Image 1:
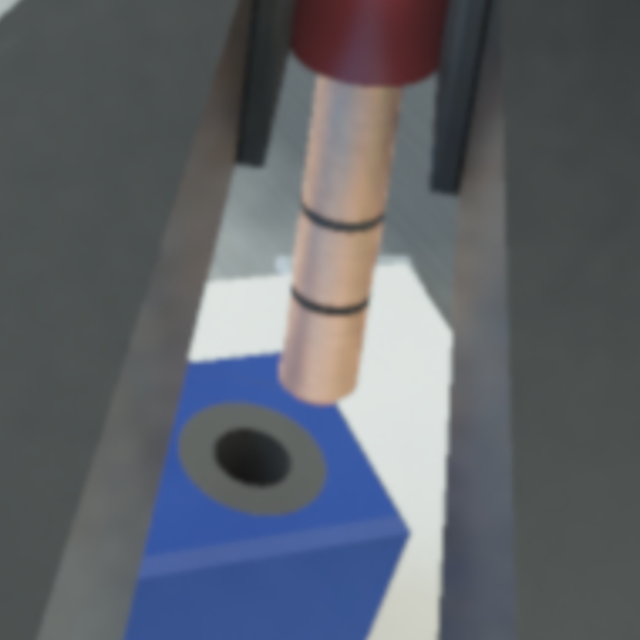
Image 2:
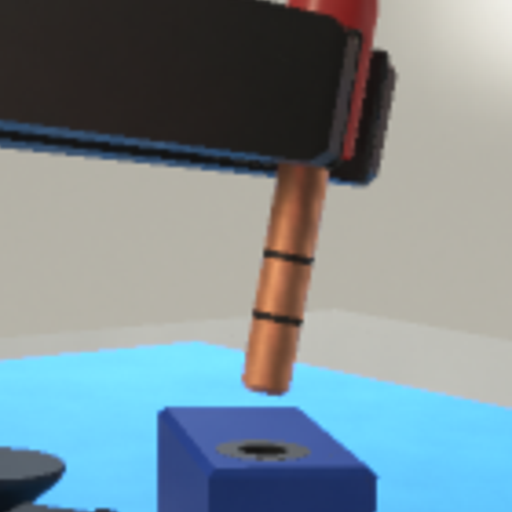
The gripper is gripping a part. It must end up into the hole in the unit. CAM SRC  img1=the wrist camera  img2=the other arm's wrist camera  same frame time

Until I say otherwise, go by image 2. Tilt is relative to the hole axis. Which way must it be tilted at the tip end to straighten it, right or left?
right

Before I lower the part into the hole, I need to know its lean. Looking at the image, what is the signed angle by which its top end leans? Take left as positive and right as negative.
-8°

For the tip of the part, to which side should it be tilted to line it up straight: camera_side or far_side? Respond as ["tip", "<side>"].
["tip", "far_side"]

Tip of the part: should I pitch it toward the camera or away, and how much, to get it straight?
Away, 6°

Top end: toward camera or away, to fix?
toward

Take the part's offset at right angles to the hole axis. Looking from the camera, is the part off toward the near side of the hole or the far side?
Near side

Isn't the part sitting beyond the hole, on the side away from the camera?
No

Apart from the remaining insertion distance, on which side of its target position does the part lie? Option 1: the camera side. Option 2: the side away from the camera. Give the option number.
1
